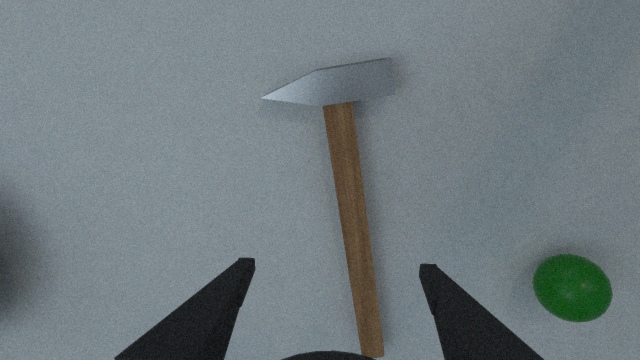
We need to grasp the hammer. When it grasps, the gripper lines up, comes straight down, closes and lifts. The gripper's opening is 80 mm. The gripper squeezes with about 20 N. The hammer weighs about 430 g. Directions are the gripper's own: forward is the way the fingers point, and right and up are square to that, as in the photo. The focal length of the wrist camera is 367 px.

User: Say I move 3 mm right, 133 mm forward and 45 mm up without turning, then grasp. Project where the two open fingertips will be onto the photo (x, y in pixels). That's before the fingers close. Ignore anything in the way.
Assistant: (293, 120) and (395, 121)

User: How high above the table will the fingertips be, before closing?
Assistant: 8 mm

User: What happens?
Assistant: It's held firmly, and lifts cleanly.
